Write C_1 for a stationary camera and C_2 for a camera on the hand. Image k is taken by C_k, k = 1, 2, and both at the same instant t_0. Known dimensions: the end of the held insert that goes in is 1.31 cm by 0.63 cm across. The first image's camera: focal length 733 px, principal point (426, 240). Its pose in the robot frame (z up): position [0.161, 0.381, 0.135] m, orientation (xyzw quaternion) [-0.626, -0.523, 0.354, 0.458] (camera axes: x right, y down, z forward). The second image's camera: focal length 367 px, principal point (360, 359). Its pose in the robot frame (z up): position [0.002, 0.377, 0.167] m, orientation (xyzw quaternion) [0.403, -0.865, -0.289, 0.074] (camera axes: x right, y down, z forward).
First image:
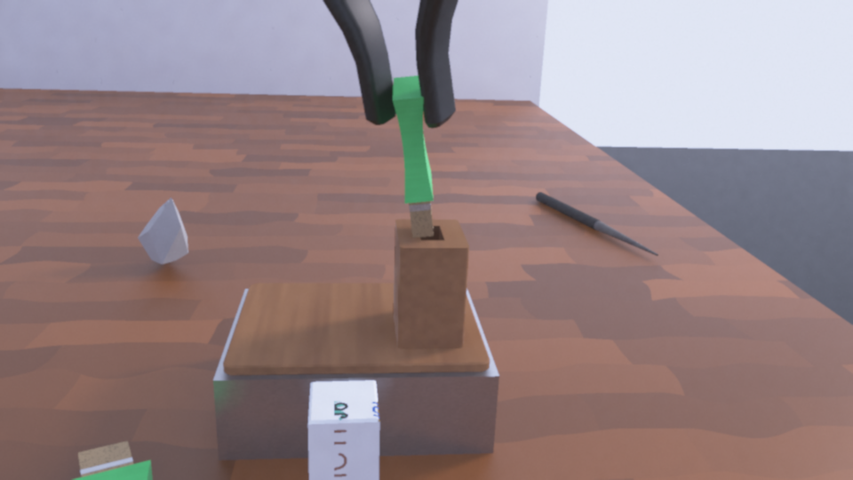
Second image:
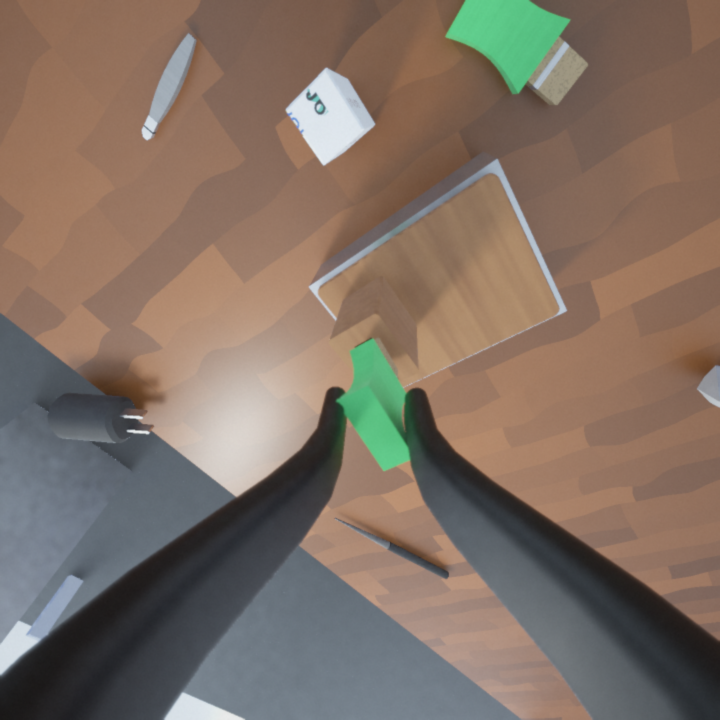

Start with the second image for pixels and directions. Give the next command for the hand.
Swing the held insert's rear end 11° farther from the camera, pivoting on its tip. Twist it 4° counterclockwise, as seen from its rear end. Move the held insert 2.0 mm left and 1.5 mm farther from the camera. Then push it straight in.
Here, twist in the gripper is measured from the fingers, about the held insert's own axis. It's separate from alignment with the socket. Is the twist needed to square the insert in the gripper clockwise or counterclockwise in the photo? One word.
clockwise
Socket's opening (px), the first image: (430, 232)
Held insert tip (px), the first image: (422, 227)
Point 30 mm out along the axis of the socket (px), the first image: (434, 135)
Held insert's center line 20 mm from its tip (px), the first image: (416, 166)
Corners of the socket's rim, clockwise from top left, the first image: (417, 225), (439, 225), (444, 240), (421, 240)
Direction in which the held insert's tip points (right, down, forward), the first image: [0.09, 0.88, 0.47]
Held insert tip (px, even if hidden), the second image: (380, 356)
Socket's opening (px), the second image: (374, 356)
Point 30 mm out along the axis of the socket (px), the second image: (366, 417)
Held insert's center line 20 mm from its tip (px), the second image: (378, 383)
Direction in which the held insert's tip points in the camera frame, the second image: [0.07, -0.39, 0.92]
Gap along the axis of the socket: 1.7 mm
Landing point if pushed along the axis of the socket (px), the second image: (380, 354)
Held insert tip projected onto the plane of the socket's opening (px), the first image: (422, 232)
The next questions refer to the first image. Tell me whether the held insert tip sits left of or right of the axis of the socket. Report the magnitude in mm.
2.5 mm left
